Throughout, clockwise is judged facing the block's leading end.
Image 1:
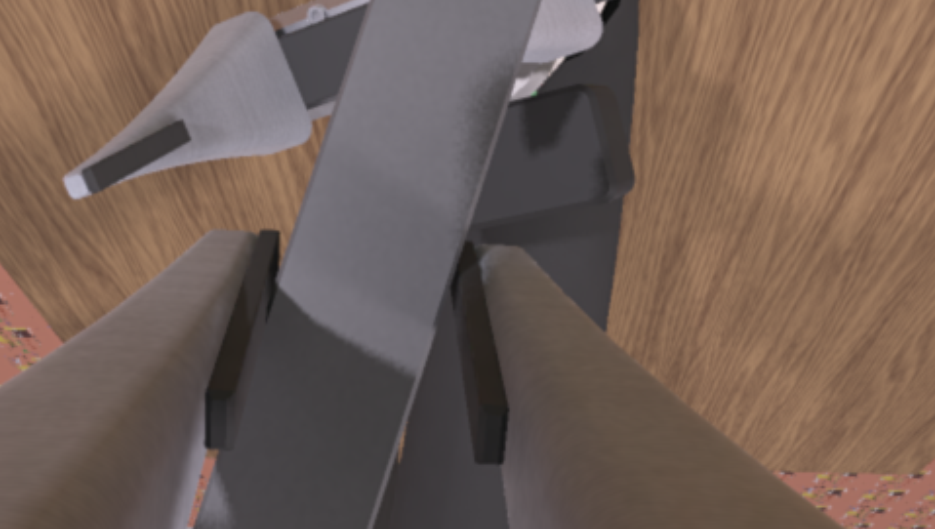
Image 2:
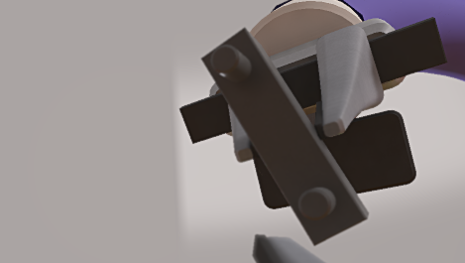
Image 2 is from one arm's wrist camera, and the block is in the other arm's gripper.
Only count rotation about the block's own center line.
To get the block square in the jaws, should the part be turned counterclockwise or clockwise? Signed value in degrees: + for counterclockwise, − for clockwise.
-15
